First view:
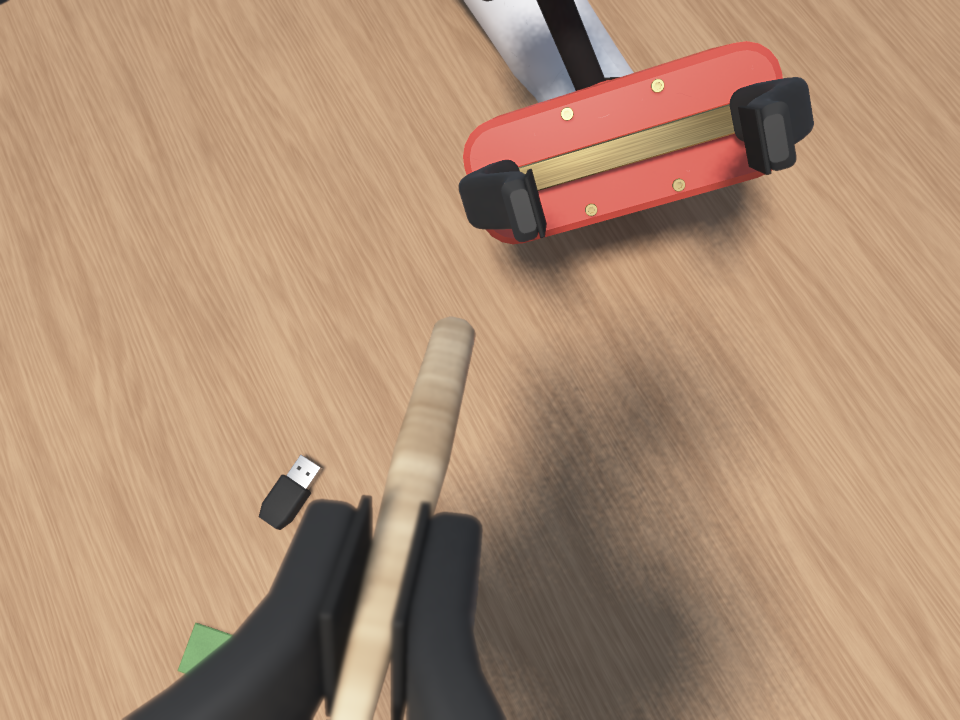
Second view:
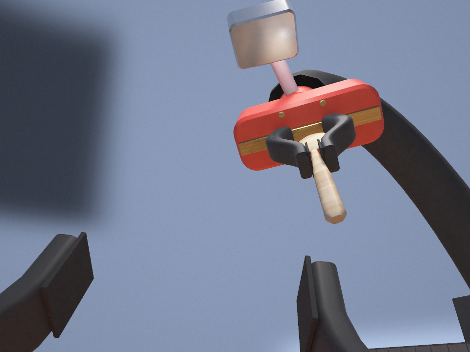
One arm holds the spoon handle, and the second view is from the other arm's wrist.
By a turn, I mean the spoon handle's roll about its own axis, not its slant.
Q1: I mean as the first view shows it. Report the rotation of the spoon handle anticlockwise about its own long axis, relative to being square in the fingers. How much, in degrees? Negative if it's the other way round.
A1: -9
